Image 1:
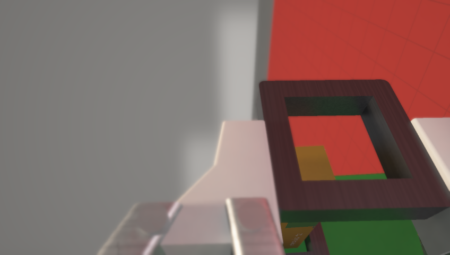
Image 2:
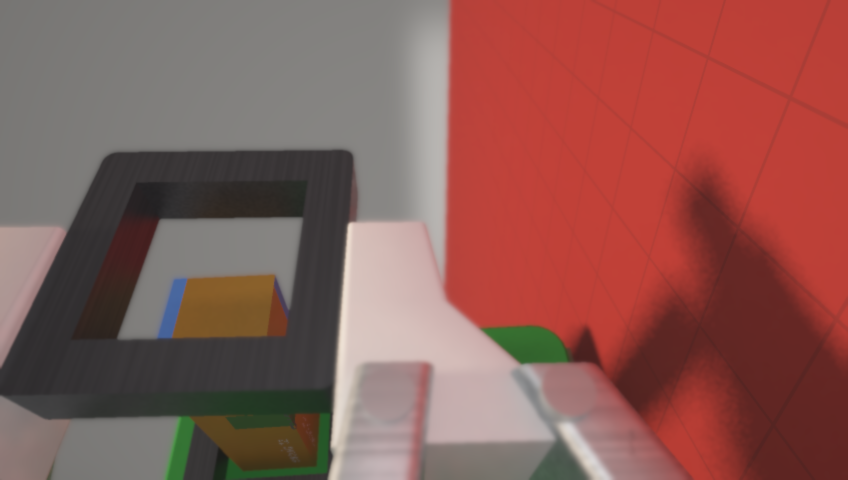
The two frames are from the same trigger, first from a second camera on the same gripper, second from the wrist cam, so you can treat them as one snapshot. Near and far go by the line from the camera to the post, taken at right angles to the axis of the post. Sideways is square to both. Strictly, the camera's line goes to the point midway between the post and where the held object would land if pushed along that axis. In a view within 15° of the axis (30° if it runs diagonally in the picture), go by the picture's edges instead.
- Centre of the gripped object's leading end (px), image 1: (330, 151)
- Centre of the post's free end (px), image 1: (304, 170)
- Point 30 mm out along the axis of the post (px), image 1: (346, 83)
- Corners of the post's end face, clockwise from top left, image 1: (271, 148), (323, 145), (341, 195), (281, 198)
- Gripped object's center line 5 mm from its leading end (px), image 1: (337, 139)
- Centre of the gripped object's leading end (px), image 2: (222, 285)
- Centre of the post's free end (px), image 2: (215, 320)
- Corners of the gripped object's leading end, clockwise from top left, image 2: (131, 189), (359, 187), (345, 413), (34, 421)
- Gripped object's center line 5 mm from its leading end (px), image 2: (209, 262)
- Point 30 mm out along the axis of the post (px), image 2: (115, 157)
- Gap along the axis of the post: 9.2 mm
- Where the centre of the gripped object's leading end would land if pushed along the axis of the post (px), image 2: (242, 322)
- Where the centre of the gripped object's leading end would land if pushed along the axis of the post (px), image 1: (318, 171)

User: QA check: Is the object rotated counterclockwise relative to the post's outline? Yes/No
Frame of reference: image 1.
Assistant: No

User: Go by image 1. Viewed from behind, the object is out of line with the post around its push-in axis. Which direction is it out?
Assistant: Clockwise

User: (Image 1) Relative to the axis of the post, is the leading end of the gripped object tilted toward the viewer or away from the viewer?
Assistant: Away

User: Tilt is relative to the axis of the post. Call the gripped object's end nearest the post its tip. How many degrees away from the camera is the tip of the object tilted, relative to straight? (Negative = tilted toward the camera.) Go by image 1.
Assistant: 2°

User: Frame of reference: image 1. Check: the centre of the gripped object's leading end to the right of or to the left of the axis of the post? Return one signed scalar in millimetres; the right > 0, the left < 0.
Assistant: 3.3

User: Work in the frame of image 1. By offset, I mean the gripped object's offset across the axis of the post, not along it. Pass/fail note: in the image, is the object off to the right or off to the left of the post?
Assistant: Off to the right

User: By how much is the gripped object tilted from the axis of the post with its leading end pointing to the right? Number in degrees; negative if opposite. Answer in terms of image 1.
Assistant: -1

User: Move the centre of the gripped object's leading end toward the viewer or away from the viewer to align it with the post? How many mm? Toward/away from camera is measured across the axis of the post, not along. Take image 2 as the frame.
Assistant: 2.5 mm away

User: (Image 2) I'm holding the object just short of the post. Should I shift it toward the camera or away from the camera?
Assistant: I should shift it away from the camera.
